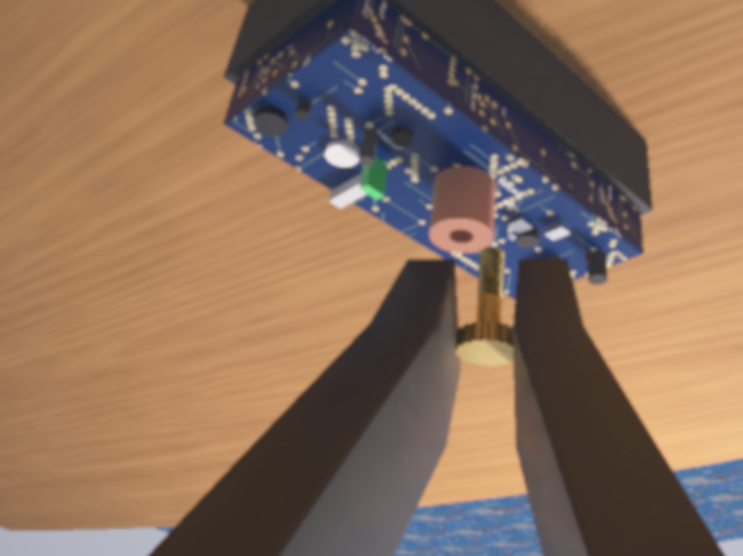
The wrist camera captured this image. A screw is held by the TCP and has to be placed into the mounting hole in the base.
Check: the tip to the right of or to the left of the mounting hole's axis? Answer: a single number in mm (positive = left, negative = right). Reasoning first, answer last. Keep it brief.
Tip at (491, 252), mounting hole at (461, 236)
Gap along the axis ≈ 9.0 mm
Pushed straight in, it lands at (493, 215)
Its miss has a component of 30.9 px right
Scale that way ≈ 4.8 px/mm
Offset = 30.9 / 4.8 = 6.4 mm
So: -6.4
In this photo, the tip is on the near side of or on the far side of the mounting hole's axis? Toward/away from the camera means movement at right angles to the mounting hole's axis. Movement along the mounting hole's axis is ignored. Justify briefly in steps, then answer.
Tip at (491, 252), mounting hole at (461, 236)
Gap along the axis ≈ 9.0 mm
Pushed straight in, it lands at (493, 215)
Its miss has a component of 23.0 px to the near side
Scale that way ≈ 2.63 px/mm
Offset = 23.0 / 2.63 = 8.7 mm
So: near side
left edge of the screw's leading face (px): (479, 251)
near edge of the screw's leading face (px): (492, 246)
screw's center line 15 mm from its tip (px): (488, 320)
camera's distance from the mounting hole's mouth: 17.7 cm
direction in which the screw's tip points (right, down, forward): [0.00, -0.85, 0.52]
